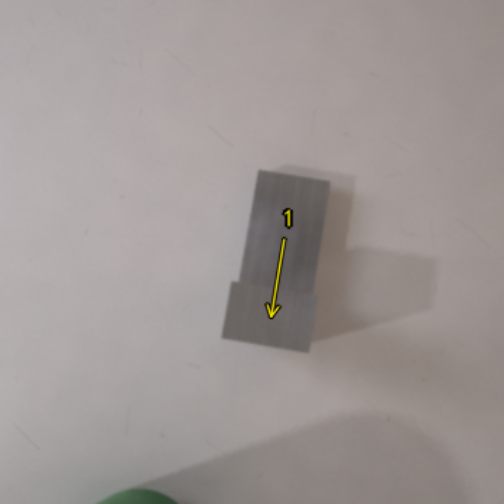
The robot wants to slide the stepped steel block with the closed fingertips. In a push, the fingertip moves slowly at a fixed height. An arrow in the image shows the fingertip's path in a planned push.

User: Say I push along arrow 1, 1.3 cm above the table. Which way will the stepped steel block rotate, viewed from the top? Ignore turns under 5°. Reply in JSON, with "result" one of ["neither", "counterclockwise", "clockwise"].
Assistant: {"result": "neither"}
